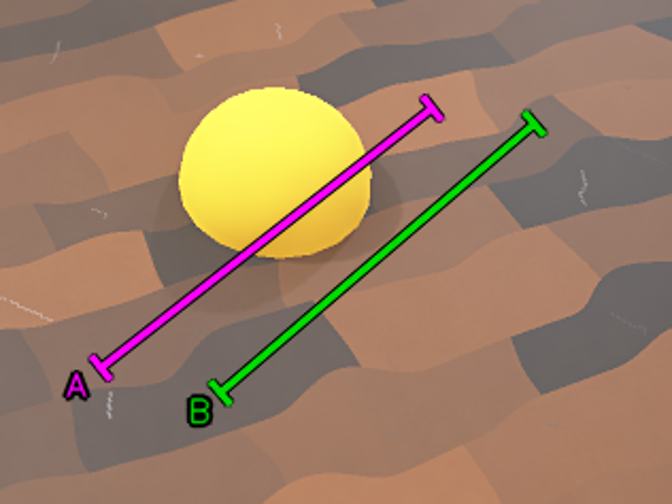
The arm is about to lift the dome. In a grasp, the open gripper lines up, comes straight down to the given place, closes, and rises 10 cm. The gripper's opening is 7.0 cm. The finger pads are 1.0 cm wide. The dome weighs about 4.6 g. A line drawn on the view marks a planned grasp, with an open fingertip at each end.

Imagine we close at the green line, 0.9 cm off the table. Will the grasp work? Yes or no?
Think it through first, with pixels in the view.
Open fingertips: (220, 392) and (534, 123)
Way in: clear.
Between the pads: nothing. They close 0.7 cm to the side of it.
Answer: No
